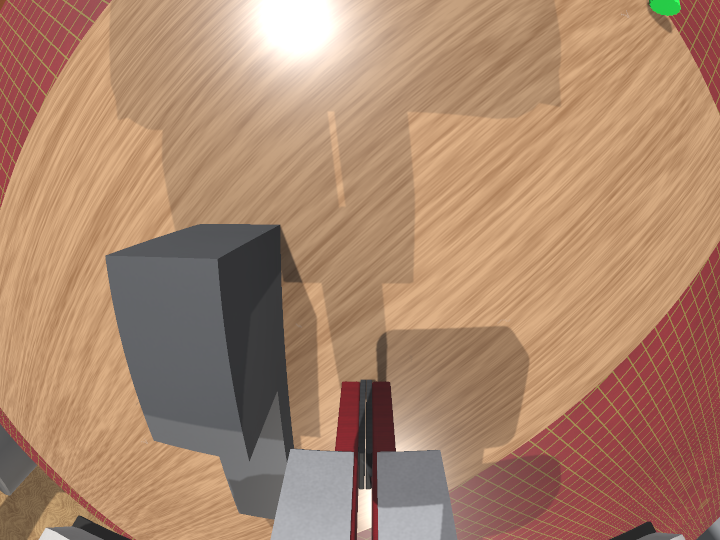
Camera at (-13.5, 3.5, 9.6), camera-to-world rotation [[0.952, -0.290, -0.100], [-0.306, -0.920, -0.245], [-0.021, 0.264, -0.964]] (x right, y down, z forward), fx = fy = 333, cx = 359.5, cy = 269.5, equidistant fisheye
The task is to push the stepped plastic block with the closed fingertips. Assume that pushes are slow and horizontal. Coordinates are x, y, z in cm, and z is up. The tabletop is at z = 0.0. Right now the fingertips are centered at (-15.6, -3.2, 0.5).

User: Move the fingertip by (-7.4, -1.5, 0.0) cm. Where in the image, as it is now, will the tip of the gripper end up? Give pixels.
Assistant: (210, 454)

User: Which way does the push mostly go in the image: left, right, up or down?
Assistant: left

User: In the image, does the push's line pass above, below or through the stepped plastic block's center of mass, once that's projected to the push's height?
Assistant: Below it

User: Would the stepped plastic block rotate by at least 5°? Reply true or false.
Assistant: true

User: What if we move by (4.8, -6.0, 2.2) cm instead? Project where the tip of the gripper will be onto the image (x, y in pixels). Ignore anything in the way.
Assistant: (527, 504)
